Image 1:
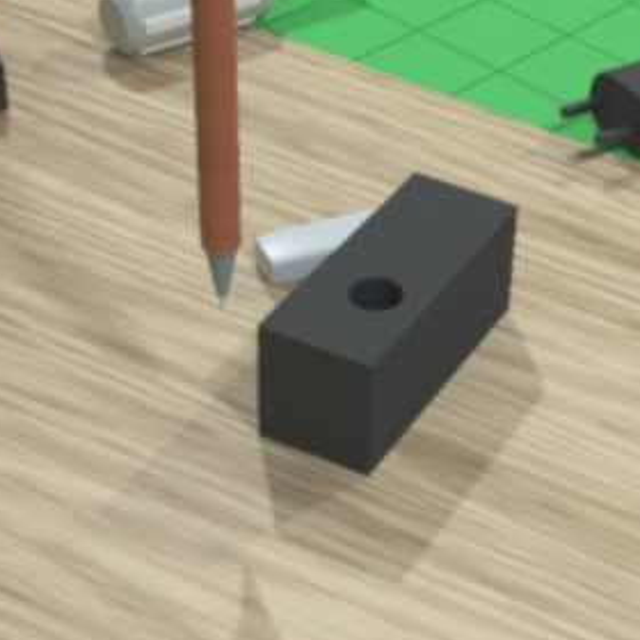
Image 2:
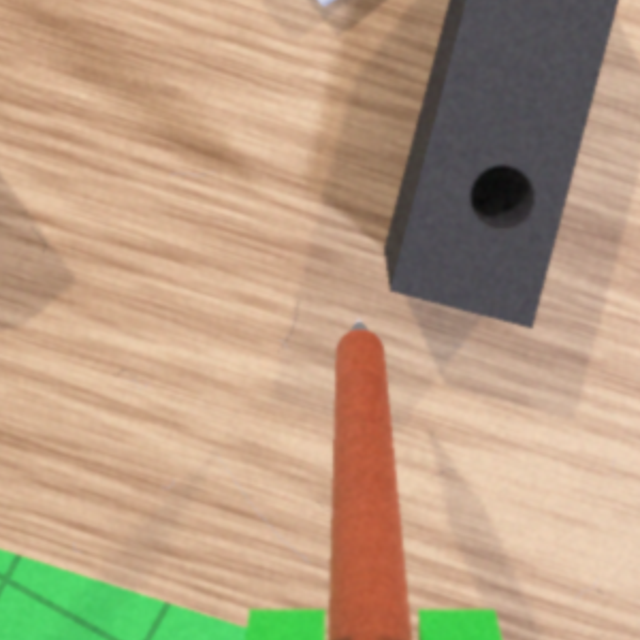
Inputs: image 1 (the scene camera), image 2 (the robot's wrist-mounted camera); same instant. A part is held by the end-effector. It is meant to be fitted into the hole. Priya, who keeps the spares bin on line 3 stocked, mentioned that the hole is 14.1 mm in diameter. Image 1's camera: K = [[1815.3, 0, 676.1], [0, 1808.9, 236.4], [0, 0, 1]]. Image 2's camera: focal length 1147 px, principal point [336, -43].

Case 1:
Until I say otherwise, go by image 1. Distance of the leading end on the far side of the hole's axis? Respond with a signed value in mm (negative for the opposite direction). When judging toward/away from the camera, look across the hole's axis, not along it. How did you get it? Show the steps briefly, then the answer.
Image 1: leading end at [223, 309], hole at [375, 293]
Image 2: leading end at [359, 321], hole at [502, 197]
Let g be the gap along the axis, d the offset away from image 1's camera, and s the offset to the right in image 1
s ≈ -37.7 mm
In image 1 it looks -5.0 mm out along the axis: 0.8 g + 0.6 d + 0.03 s = -5.0
In image 2 it looks 4.7 mm out along the axis: 0.25 g - 0.92 d + 0.3 s = 4.7
Solving: g = 6.8 mm, d = -15.5 mm
Final answer: -15.5
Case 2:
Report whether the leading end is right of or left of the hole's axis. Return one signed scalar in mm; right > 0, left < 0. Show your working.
Leading end at [223, 309], hole at [375, 293]
Gap along the axis ≈ 6.7 mm
Pushed straight in, it lands at [223, 331]
Its miss has a component of 151.7 px left
Scale that way ≈ 4.02 px/mm
Offset = 151.7 / 4.02 = 37.7 mm
Final answer: -37.7
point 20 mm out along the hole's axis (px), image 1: [377, 230]
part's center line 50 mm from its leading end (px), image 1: [217, 138]
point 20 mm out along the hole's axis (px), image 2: [516, 218]
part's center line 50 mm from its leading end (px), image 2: [362, 413]
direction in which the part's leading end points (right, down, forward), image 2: [0.01, 0.00, 1.00]
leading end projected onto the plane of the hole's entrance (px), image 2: [358, 311]
